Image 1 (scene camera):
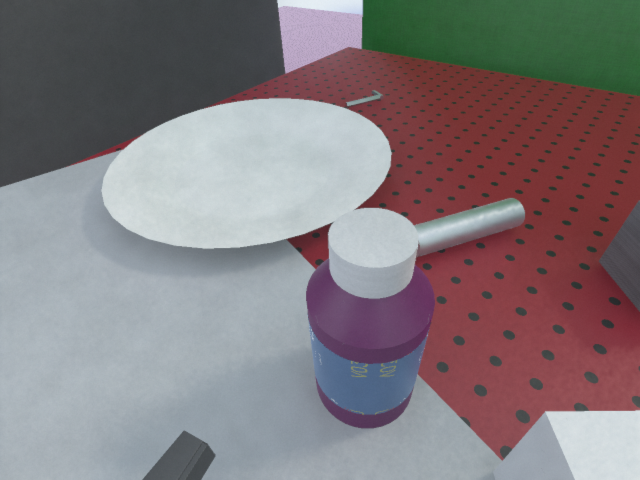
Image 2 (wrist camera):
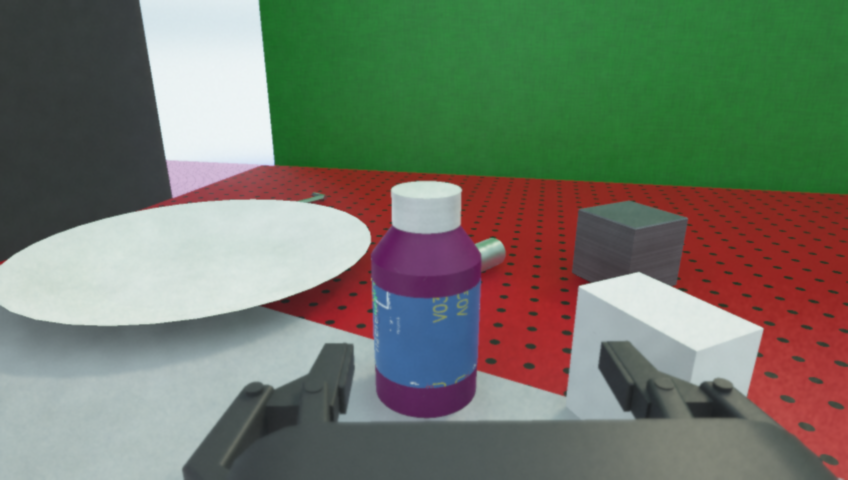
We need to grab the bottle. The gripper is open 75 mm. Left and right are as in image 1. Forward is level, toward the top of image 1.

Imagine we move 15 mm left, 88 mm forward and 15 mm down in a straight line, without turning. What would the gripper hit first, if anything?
The bottle
